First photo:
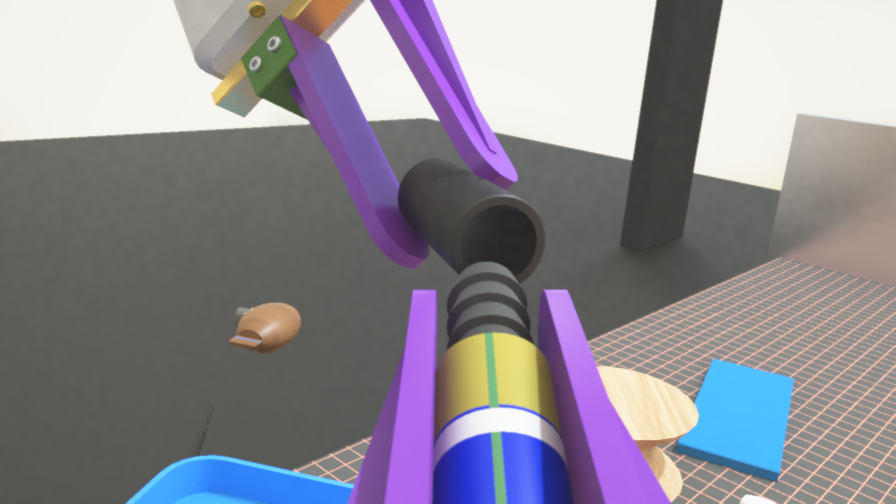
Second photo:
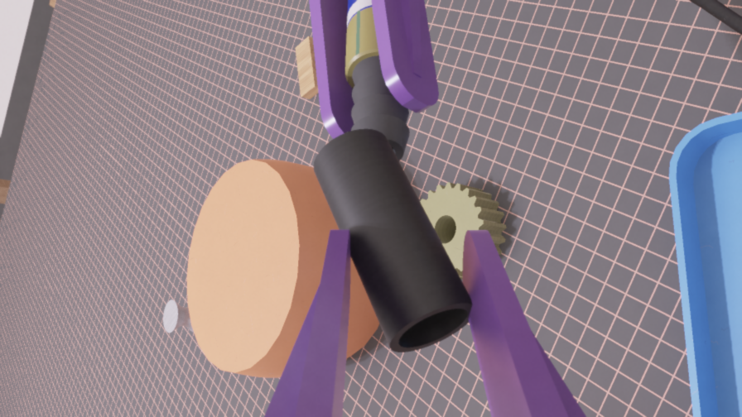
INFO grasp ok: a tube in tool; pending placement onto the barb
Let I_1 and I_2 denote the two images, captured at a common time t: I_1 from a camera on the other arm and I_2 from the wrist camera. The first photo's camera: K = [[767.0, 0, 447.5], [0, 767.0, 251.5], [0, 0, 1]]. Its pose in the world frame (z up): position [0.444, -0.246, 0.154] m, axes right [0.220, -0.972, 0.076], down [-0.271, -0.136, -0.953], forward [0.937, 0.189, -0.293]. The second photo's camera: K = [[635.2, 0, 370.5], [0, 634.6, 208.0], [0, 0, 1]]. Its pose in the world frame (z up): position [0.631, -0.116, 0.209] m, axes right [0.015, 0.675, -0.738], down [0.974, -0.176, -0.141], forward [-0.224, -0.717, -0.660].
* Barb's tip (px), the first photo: (485, 287)
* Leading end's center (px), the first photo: (499, 244)
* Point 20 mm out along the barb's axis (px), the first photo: (481, 236)
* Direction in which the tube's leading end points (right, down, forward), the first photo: [0.27, 0.26, -0.93]
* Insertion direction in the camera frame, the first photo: [0.00, 0.51, -0.86]
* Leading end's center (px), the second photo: (350, 156)
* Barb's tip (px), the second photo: (380, 153)
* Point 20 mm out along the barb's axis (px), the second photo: (380, 221)
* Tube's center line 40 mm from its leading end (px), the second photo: (418, 296)
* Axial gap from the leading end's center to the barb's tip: 3.6 mm
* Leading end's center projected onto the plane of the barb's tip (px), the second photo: (351, 144)
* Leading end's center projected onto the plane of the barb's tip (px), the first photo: (500, 254)
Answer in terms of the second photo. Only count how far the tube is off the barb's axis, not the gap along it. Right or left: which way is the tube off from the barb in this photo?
It's off to the left.
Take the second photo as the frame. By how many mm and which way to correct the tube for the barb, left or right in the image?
7.2 mm right
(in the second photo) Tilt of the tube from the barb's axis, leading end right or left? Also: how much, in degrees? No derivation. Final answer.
Left, 22°
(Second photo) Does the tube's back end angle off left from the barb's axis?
No
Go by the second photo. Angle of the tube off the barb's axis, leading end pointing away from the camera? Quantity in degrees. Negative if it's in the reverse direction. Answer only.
1
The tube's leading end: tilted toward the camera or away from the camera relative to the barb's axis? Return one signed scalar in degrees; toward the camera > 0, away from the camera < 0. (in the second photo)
-1
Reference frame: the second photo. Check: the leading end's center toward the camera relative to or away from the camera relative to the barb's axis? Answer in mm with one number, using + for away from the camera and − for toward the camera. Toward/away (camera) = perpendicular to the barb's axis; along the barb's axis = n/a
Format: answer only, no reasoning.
-3.4
